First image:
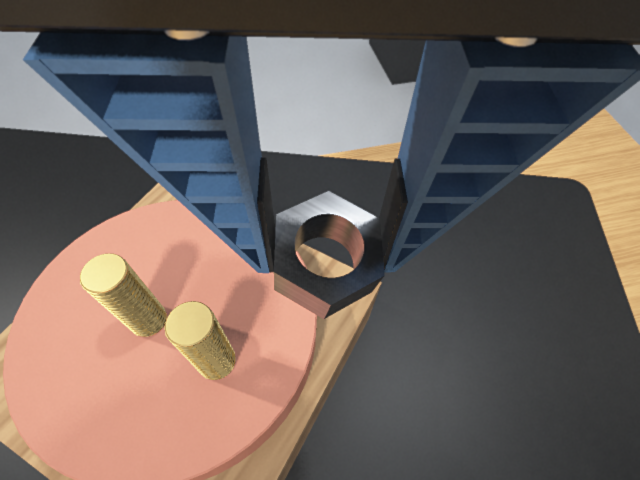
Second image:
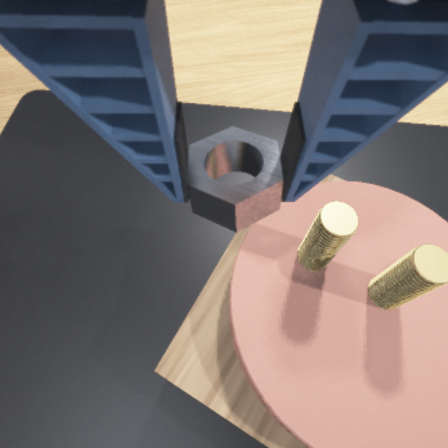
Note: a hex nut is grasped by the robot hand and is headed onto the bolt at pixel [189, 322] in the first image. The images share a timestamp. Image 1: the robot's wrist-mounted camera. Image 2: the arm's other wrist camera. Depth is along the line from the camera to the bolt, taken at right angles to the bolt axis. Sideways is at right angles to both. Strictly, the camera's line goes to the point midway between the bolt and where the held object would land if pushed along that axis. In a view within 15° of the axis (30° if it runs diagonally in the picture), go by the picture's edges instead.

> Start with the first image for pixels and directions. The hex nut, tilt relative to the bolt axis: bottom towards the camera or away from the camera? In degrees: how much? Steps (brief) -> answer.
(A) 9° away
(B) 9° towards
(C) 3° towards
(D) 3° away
Bottom at (323, 265)
10 mm back along its center line: (327, 250)
If it were straight, that would be at (324, 245)
The difference has a component of 5.6 px towards the camera
At about 3.56 px/mm, that's 5.6 / 3.56 = 1.6 mm
Its tail end leans asin(1.6 / 10) = 9° that way, so its bottom points away from the camera
Answer: A
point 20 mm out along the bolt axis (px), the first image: (170, 296)
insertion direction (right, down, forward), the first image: [-0.04, 0.52, 0.85]
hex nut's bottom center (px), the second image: (235, 191)
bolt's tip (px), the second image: (339, 217)
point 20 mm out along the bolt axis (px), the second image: (357, 192)
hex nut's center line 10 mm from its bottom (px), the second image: (234, 170)
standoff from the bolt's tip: 28.8 mm
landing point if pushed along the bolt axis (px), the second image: (232, 229)
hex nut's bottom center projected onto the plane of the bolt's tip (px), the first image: (320, 307)
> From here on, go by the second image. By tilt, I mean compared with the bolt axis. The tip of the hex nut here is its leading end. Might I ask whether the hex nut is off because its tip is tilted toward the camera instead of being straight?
Yes
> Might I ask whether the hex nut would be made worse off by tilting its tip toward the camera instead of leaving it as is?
Yes
